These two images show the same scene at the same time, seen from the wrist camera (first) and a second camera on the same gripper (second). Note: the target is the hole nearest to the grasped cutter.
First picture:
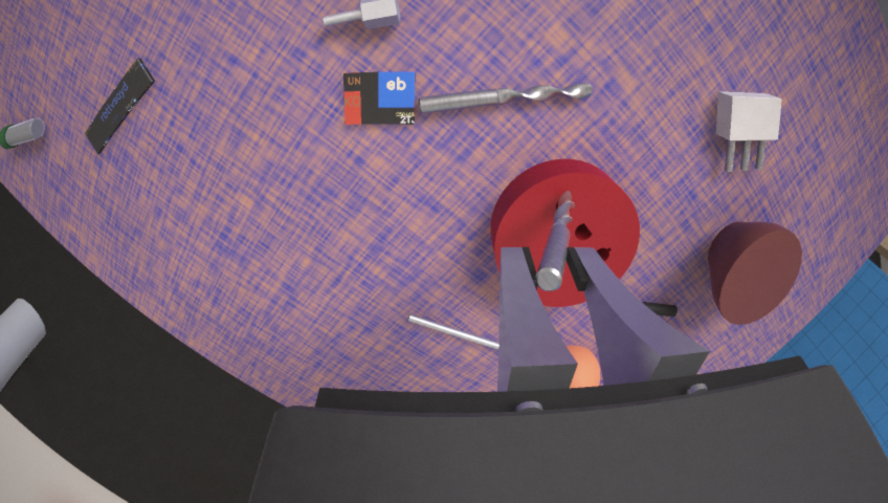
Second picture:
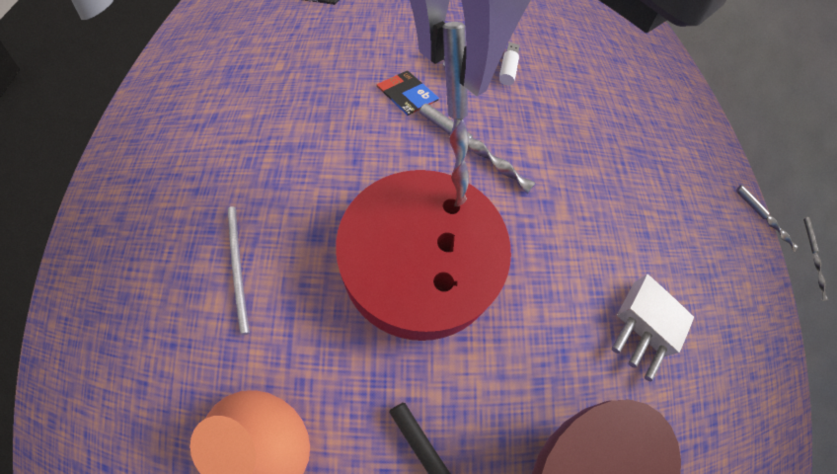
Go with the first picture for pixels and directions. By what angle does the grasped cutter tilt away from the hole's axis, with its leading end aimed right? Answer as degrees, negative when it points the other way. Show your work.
Leading end at (567, 198)
50 mm back along its center line: (557, 241)
If it were straight, that would be at (605, 256)
The difference has a component of 46.9 px left
At about 2.78 px/mm, that's 46.9 / 2.78 = 16.9 mm
Its back end leans asin(16.9 / 50) = 20° that way, so its leading end points right
Answer: 20

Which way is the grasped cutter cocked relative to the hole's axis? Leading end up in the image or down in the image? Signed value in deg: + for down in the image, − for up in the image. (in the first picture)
4

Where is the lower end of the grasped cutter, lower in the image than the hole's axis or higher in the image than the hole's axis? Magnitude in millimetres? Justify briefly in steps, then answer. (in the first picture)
Leading end at (567, 198), hole at (564, 206)
Gap along the axis ≈ 0.8 mm
Pushed straight in, it lands at (567, 197)
Its miss has a component of 8.9 px up in the image
Scale that way ≈ 2.07 px/mm
Offset = 8.9 / 2.07 = 4.3 mm
Answer: 4.3 mm higher

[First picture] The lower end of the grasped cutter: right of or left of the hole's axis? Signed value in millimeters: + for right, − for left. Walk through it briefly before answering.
Leading end at (567, 198), hole at (564, 206)
Gap along the axis ≈ 0.8 mm
Pushed straight in, it lands at (567, 197)
Its miss has a component of 2.2 px right
Scale that way ≈ 2.11 px/mm
Offset = 2.2 / 2.11 = 1.0 mm
Answer: 1.0
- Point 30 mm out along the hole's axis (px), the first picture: (583, 238)
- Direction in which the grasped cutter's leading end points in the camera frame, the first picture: [0.35, -0.41, 0.85]
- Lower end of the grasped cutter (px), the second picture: (460, 202)
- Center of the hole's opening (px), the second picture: (451, 206)
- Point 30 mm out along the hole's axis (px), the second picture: (463, 166)
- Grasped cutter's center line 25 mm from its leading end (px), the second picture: (459, 154)
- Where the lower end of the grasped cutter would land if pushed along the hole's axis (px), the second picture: (460, 202)

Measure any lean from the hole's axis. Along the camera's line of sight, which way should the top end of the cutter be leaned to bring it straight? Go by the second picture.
Toward the camera

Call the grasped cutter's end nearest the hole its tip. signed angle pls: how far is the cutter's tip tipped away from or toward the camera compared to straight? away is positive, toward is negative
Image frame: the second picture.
-15°
